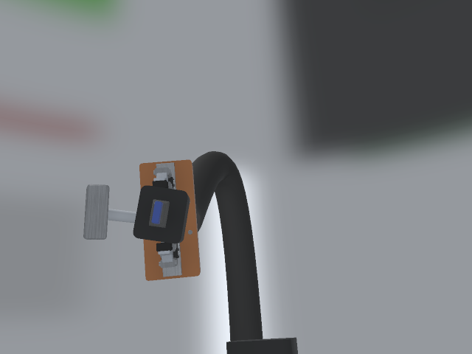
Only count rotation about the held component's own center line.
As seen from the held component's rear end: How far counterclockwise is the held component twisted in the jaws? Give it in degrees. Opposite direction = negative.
+13

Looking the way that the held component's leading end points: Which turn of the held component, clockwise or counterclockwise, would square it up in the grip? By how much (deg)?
clockwise, 13 deg

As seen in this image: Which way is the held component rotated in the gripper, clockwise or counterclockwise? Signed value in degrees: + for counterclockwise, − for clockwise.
-13

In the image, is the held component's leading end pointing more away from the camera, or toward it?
toward

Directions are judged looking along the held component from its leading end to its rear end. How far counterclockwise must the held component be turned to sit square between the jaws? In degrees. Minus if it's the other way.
+13
